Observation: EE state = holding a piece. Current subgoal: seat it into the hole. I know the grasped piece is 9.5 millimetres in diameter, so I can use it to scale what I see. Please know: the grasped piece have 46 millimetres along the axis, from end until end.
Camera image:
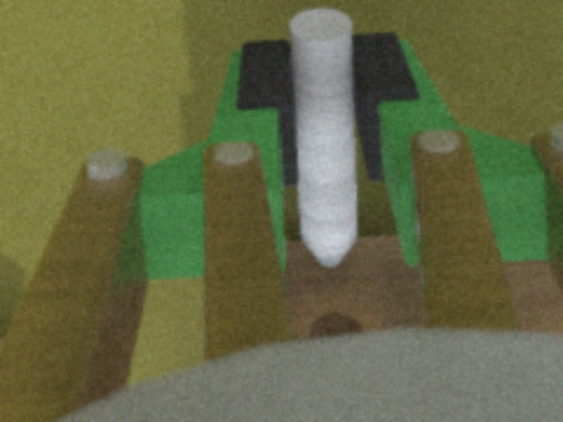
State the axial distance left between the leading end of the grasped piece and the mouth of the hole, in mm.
11
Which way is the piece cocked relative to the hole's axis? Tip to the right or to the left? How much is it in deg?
1° left
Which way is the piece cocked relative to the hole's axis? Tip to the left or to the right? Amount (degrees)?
1° left
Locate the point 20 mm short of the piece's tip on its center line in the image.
[326, 163]
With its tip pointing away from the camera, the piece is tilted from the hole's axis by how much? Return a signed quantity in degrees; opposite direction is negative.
-3
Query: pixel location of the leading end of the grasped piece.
[329, 258]
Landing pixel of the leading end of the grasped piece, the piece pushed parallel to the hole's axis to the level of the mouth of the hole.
[333, 305]
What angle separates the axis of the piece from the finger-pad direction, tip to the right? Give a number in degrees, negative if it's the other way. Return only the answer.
-1
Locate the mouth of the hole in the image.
[336, 337]
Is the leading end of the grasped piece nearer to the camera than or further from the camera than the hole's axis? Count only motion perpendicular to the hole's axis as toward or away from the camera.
further
